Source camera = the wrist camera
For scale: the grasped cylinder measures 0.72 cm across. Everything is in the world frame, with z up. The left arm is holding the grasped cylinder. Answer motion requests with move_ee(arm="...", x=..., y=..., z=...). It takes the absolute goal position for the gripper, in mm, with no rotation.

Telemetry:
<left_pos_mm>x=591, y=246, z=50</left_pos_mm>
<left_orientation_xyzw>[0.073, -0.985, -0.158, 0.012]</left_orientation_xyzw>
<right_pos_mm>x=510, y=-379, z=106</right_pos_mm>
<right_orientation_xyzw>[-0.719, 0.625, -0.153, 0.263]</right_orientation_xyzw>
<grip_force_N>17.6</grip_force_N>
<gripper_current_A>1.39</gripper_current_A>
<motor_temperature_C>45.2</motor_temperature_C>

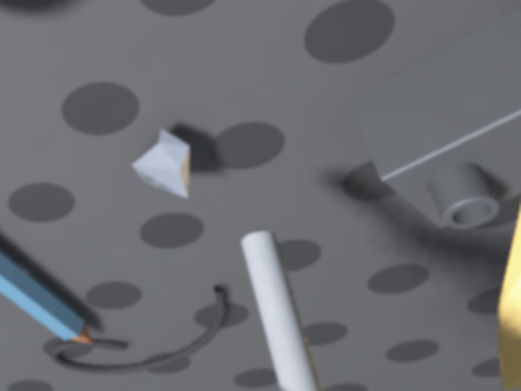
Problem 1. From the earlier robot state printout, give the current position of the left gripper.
x=591, y=246, z=50
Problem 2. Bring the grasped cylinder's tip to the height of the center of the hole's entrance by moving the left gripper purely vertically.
move_ee(arm="left", x=591, y=246, z=47)
